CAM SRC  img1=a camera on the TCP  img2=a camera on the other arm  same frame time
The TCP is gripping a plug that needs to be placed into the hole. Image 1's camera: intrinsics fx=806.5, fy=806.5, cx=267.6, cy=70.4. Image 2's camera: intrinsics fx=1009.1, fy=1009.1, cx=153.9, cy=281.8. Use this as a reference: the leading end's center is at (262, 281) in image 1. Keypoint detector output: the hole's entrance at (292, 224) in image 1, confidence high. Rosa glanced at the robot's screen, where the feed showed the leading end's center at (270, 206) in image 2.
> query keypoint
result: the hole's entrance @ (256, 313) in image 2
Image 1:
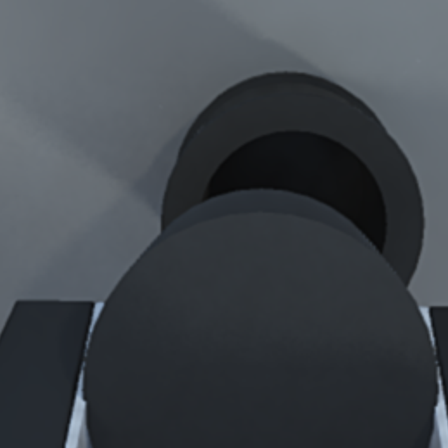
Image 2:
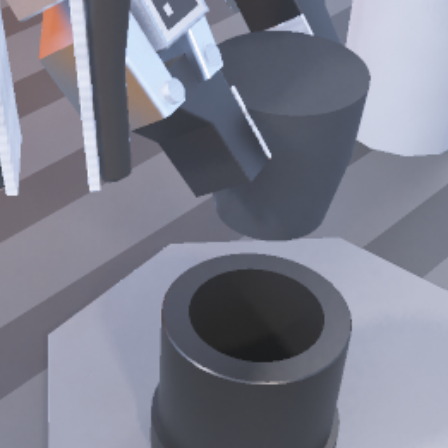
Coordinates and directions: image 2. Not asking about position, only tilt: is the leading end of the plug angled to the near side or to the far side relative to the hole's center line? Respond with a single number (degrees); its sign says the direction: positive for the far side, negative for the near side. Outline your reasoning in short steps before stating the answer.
Leading end at (270, 206)
30 mm back along its center line: (283, 95)
If it were straight, that would be at (283, 95)
The difference has a component of 0.0 px to the near side
At about 2.41 px/mm, that's 0.0 / 2.41 = 0.0 mm
Its rear end leans asin(0.0 / 30) = 0° that way
So: 0
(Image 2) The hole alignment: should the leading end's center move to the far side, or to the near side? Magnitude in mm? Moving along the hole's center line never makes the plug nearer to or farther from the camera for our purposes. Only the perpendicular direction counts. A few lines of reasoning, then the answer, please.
Image 2: leading end at (270, 206), hole at (256, 313)
Image 1: leading end at (262, 281), hole at (292, 224)
Let g be the gap along the axis, d the offset away from image 2's camera, and s the offset to the right in image 2
s ≈ 0.3 mm
In image 2 it looks 25.3 mm out along the axis: 0.73 g + 0.68 d = 25.3
In image 1 it looks -5.5 mm across the axis (right is positive): -0.98 d - 0.19 s = -5.5
Solving: g = 29.5 mm, d = 5.6 mm
So: 5.6 mm to the near side
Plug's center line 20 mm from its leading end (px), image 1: (261, 331)
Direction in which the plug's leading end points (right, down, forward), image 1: [0.00, -0.04, 1.00]
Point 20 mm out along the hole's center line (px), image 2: (263, 252)
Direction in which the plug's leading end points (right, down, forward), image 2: [-0.02, 0.75, 0.66]
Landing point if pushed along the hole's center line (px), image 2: (259, 298)
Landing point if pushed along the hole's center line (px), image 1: (263, 233)
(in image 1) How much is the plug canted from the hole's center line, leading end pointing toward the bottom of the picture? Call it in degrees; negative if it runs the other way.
0
